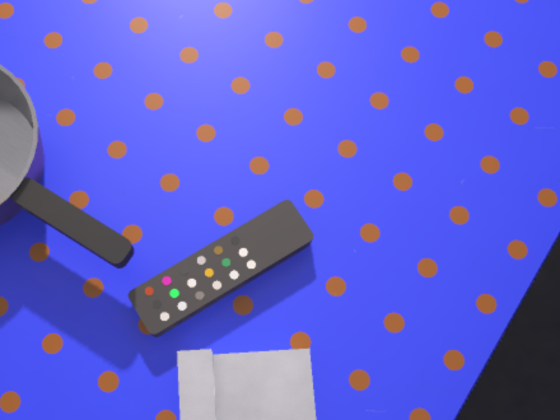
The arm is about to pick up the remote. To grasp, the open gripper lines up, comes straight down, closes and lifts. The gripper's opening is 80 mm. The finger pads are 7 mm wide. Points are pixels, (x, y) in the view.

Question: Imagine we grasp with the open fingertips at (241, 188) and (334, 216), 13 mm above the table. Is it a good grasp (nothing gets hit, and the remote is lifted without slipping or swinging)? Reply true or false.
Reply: false
